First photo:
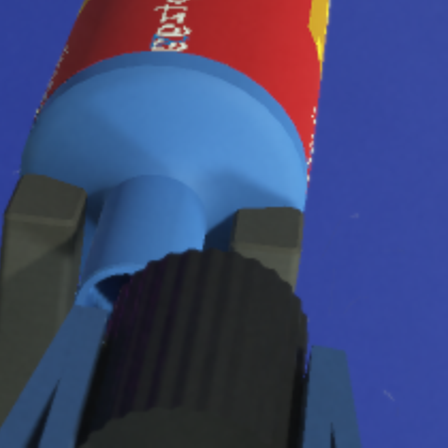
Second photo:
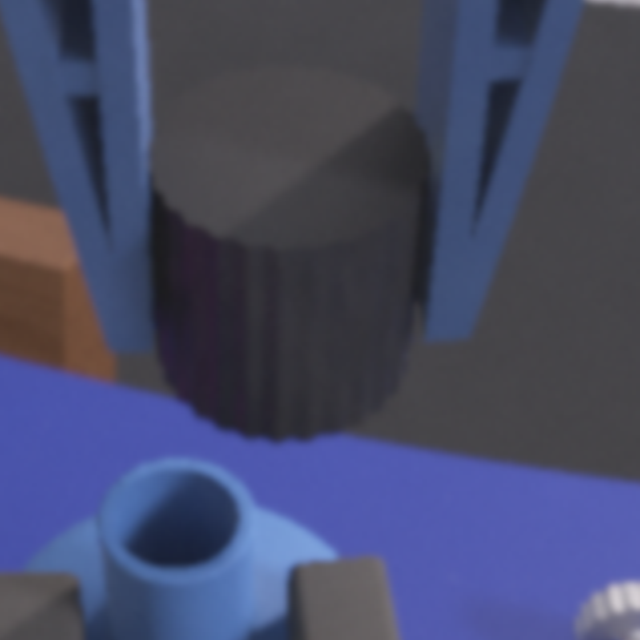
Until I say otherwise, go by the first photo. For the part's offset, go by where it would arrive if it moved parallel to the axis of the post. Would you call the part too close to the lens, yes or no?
Yes
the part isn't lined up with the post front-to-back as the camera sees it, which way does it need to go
back, away from the camera
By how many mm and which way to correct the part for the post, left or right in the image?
8 mm left
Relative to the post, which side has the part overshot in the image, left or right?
Right
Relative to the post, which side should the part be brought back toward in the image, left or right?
Left
